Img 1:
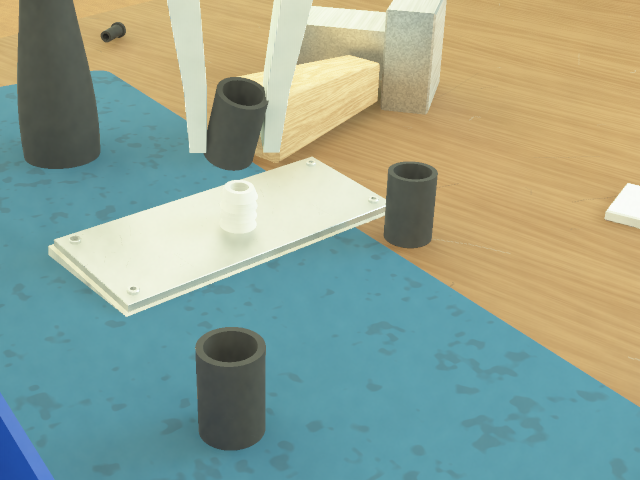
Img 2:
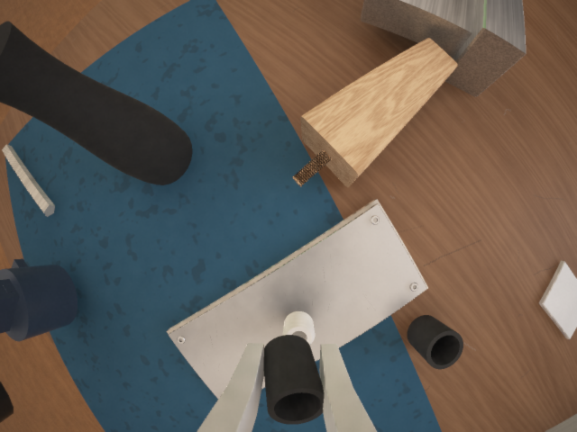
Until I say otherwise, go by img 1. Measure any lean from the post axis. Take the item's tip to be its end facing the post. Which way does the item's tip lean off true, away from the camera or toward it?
Away

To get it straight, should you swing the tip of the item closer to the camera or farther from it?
closer

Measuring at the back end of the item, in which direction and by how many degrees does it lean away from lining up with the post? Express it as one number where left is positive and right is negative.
-10°

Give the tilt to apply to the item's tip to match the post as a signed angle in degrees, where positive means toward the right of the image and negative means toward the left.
+10°

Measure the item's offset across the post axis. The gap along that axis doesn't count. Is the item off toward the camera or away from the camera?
toward the camera

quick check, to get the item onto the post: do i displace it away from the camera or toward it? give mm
away from the camera, 0.8 mm

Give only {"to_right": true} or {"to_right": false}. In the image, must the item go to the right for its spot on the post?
{"to_right": true}

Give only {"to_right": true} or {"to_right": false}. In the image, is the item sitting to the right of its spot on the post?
{"to_right": false}
